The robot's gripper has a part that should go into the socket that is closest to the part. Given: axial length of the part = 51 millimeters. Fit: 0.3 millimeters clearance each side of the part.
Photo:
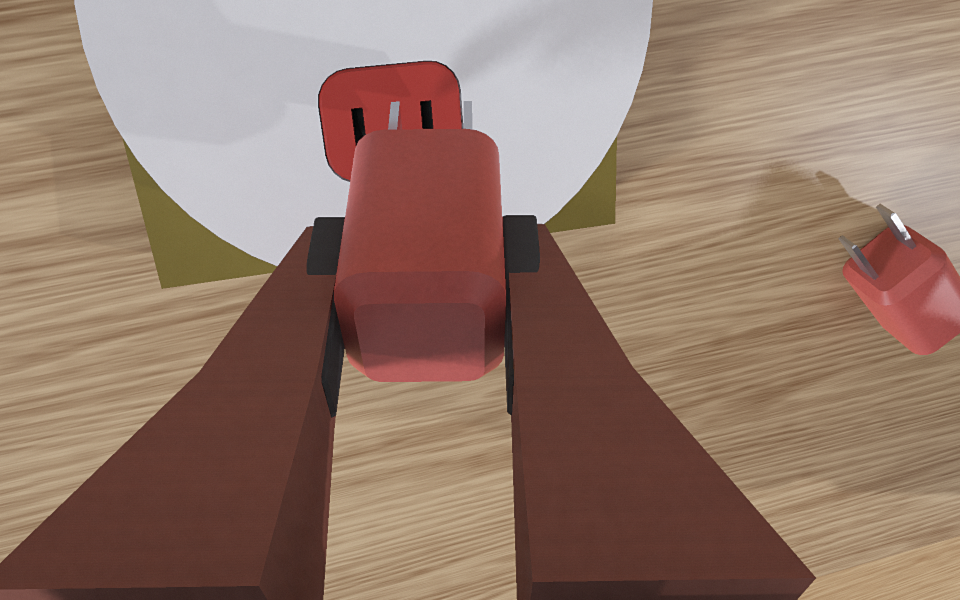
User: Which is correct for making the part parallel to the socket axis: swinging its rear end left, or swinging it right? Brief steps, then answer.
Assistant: Tip at (432, 115)
50 mm back along its center line: (422, 336)
If it were straight, that would be at (507, 197)
The difference has a component of 77.4 px left
At about 7.65 px/mm, that's 77.4 / 7.65 = 10.1 mm
Its rear end leans asin(10.1 / 50) = 12° that way, so its tip points right
=> right

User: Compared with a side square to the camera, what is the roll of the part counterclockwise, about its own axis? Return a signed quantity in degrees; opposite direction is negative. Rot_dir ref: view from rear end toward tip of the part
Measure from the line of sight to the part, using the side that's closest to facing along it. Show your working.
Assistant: Across its tip, its midline runs from (392, 115) to (472, 114)
Square to the camera, that would run from (392, 112) to (472, 117)
So it's rolled about 5° counterclockwise
=> 5

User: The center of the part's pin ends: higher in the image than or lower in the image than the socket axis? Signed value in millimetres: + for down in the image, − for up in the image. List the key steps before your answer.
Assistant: Tip at (432, 115), socket at (393, 123)
Gap along the axis ≈ 6.0 mm
Pushed straight in, it lands at (426, 108)
Its miss has a component of 12.8 px up in the image
Scale that way ≈ 5.43 px/mm
Offset = 12.8 / 5.43 = 2.4 mm
=> -2.4

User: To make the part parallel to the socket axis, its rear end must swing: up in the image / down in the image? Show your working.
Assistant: Tip at (432, 115)
50 mm back along its center line: (422, 336)
If it were straight, that would be at (507, 197)
The difference has a component of 148.7 px down in the image
At about 7.18 px/mm, that's 148.7 / 7.18 = 20.7 mm
Its rear end leans asin(20.7 / 50) = 24° that way, so its tip points up in the image
=> up
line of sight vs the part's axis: 36°
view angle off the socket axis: 14°
